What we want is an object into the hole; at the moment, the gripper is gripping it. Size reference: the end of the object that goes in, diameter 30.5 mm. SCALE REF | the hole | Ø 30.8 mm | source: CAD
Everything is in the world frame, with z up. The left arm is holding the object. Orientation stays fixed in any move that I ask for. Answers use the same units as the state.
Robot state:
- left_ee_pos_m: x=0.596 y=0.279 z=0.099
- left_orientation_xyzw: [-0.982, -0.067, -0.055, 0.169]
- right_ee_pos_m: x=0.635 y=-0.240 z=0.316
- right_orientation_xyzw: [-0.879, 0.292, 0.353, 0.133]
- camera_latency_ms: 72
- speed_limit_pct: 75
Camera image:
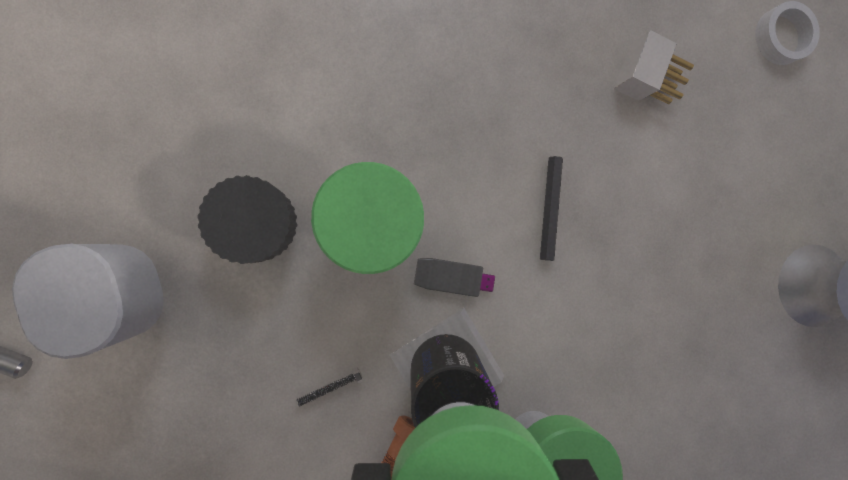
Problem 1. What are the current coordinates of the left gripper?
x=0.596 y=0.279 z=0.099

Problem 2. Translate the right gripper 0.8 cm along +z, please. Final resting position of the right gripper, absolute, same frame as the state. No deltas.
x=0.635 y=-0.240 z=0.324
